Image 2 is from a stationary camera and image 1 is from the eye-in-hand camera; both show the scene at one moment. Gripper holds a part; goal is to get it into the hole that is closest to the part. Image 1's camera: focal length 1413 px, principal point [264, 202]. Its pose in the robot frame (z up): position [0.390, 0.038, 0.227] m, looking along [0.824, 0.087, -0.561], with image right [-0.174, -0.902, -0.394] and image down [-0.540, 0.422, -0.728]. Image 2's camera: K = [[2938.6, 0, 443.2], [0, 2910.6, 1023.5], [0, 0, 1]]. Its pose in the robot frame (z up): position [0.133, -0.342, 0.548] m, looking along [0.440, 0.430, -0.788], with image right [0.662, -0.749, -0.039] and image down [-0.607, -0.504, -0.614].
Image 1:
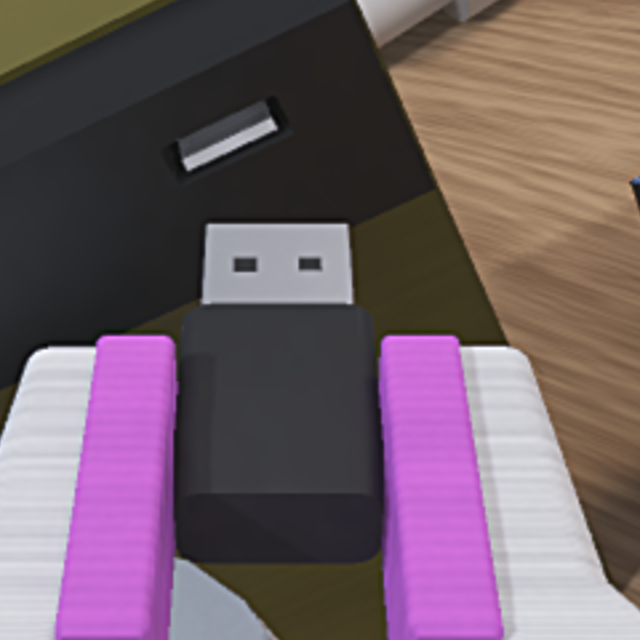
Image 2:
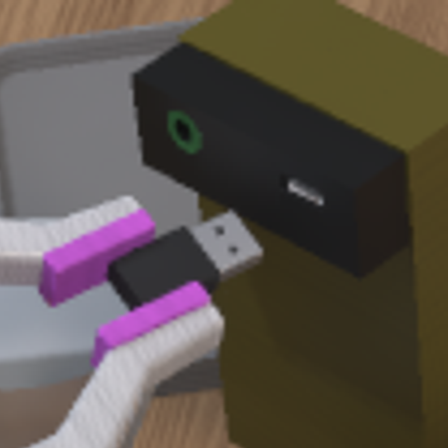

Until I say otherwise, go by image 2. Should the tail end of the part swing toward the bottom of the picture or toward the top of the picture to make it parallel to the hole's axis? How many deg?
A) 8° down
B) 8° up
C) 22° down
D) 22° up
A

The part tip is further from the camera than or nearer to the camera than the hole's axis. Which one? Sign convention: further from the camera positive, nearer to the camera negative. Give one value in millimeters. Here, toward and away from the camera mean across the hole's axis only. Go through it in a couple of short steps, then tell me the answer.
Image 2: tip at [246, 236], hole at [300, 192]
Image 1: tip at [277, 242], hole at [227, 141]
Let g be the gap along the axis, d the offset away from image 2's camera, and s the offset downward in image 2
s ≈ 1.1 mm
In image 2 it looks 14.9 mm out along the axis: 0.83 g + 0.56 d = 14.9
In image 1 it looks 1.6 mm across the axis (right is positive): -0.57 d + 0.82 s = 1.6
Solving: g = 18.8 mm, d = -1.2 mm
Final answer: -1.2

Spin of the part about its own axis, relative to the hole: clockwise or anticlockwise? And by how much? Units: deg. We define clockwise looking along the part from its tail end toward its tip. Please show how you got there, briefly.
Across its tip, its midline runs from [231, 215] to [262, 257]
Matched to the hole, that would run from [230, 223] to [262, 249]
So it's rolled about 23° clockwise
Final answer: clockwise, 23°

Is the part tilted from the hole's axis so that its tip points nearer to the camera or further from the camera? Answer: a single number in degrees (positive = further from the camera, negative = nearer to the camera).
-7
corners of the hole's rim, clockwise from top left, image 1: [158, 149], [275, 94], [294, 133], [180, 187]
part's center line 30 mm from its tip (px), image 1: [278, 513]
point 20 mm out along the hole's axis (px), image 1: [262, 260]
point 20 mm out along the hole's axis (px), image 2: [237, 236]
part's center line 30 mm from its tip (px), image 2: [131, 291]
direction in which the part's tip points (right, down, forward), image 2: [0.79, -0.49, 0.37]
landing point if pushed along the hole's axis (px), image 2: [306, 194]
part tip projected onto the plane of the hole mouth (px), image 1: [242, 132]
